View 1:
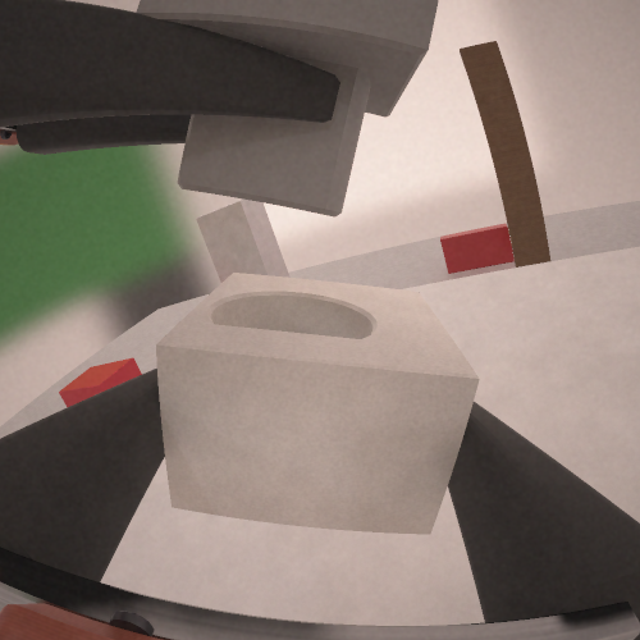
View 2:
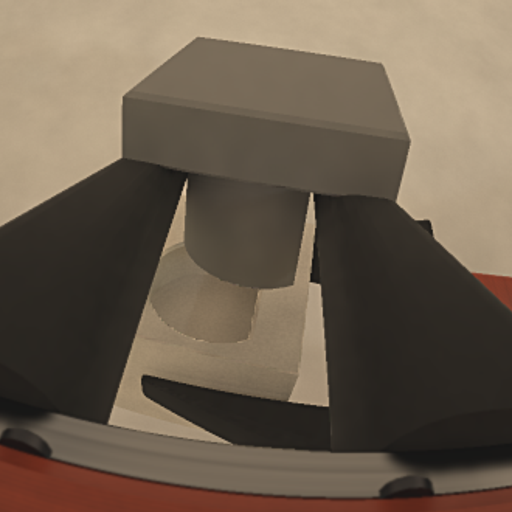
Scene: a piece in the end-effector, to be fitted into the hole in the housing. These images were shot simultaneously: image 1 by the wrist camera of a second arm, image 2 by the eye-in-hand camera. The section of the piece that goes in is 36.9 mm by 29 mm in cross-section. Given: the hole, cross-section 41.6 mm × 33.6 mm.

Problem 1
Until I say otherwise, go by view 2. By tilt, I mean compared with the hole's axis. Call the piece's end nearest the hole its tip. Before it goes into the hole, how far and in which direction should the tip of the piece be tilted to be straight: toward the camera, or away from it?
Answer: 7° away from the camera

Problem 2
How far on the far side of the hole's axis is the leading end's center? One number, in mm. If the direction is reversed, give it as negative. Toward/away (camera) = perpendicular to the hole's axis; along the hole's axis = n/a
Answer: -9.5

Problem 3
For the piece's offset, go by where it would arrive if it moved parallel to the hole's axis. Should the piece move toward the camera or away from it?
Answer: away

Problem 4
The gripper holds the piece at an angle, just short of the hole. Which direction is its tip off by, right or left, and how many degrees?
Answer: Right, 4 degrees

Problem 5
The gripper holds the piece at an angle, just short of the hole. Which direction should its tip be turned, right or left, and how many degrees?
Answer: Left, 4 degrees
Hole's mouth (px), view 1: (292, 313)
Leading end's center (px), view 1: (258, 201)
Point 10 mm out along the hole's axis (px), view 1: (295, 275)
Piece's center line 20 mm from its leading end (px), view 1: (277, 115)
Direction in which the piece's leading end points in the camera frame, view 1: [-0.21, 0.93, 0.30]
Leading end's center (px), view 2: (256, 245)
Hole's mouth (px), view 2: (216, 286)
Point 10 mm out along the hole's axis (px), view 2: (220, 263)
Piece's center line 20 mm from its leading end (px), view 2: (265, 176)
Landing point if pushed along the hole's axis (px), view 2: (241, 315)
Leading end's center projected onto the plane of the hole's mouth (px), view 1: (251, 321)
